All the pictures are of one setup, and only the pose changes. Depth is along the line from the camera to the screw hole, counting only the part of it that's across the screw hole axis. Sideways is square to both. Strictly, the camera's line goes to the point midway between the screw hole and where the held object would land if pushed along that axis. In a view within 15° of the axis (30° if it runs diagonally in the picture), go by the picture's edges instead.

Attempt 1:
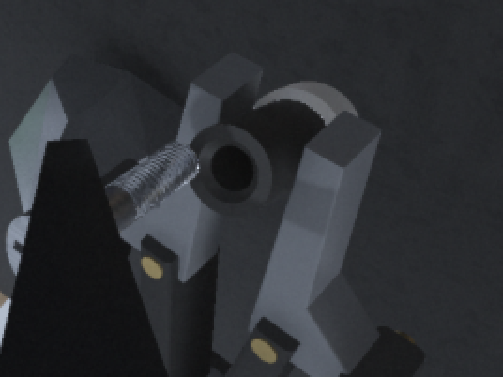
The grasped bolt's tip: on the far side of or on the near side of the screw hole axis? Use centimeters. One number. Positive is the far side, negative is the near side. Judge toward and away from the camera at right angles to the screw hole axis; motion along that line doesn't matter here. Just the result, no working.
0.5
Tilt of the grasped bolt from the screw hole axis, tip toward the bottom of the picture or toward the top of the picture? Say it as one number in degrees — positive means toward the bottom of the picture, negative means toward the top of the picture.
-8
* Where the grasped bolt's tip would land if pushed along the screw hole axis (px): x=185, y=158
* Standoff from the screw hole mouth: 0.1 cm

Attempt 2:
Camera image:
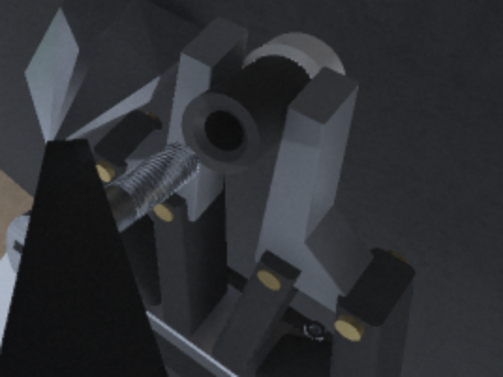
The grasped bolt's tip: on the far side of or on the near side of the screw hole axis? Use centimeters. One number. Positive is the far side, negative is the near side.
0.0
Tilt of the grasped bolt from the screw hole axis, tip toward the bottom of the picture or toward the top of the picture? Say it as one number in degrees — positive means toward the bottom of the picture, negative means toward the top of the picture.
0
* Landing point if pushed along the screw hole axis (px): x=219, y=134
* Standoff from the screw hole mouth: 1.1 cm

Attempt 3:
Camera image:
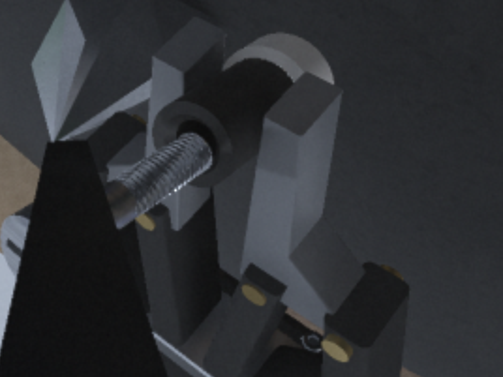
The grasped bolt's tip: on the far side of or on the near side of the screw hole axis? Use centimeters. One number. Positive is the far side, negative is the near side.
-0.1
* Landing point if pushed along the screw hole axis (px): x=200, y=147
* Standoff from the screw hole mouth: 0.1 cm

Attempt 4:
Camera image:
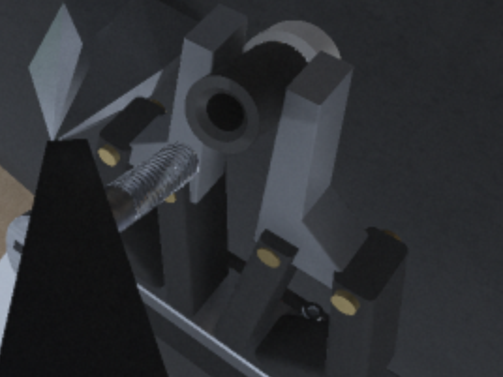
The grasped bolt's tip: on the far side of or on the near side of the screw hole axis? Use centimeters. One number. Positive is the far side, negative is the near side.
-0.2
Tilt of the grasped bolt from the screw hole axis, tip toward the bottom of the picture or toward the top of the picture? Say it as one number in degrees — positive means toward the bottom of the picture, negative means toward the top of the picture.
0
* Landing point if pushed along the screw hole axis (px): x=239, y=119
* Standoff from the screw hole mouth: 1.7 cm

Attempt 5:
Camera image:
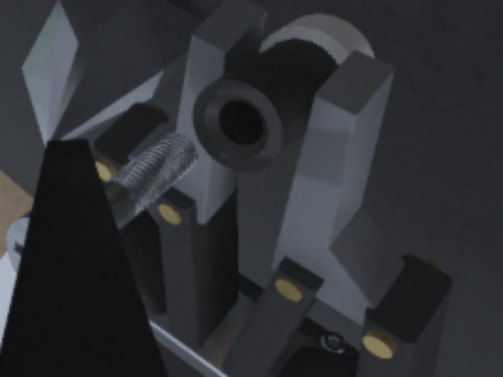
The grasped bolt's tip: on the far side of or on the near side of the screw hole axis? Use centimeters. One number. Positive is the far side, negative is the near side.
1.0
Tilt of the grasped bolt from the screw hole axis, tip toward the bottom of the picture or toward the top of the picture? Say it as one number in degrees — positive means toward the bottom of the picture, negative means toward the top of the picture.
-3
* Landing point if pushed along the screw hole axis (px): x=181, y=150
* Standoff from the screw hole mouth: 0.0 cm

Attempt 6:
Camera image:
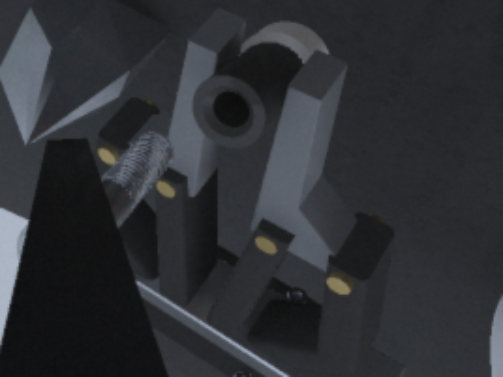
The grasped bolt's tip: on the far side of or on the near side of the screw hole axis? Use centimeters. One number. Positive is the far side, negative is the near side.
-0.3
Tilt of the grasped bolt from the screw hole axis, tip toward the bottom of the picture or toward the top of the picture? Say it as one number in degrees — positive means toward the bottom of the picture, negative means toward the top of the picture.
-6
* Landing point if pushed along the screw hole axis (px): x=228, y=92
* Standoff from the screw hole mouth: 2.5 cm

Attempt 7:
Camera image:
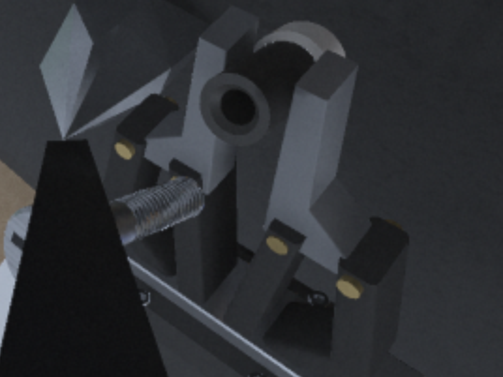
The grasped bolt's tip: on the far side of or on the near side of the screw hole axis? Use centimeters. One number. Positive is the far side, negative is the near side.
-0.4
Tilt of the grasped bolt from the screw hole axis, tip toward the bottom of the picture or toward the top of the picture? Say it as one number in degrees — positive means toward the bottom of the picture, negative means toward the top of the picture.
10
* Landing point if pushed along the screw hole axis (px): x=273, y=131
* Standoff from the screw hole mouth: 2.7 cm

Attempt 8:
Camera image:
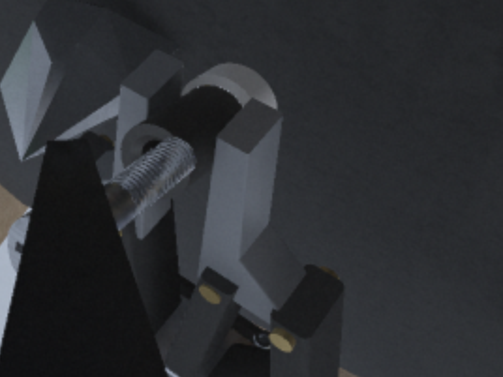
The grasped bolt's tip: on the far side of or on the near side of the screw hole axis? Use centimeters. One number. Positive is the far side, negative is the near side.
-1.3
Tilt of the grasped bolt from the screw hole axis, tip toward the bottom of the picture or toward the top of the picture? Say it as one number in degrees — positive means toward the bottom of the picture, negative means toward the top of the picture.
-2
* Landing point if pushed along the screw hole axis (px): x=211, y=131
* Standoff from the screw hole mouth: 1.0 cm
